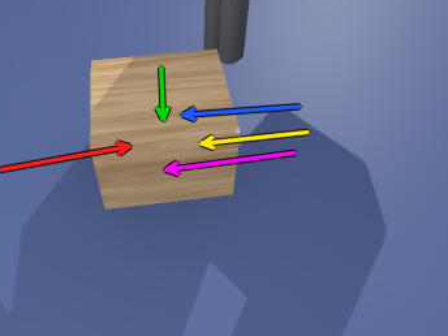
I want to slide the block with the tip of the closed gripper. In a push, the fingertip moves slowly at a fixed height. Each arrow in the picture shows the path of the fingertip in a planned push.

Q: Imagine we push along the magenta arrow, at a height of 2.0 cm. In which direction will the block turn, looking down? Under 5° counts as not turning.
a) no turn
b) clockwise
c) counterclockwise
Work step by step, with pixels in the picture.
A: The push goes from (294, 152) to (166, 169).
In the picture, it goes mostly left.
The center of mass is at (161, 127).
The push's line passes below the center of mass.
Pushing left, below the center of mass, turns it clockwise.
Answer: b
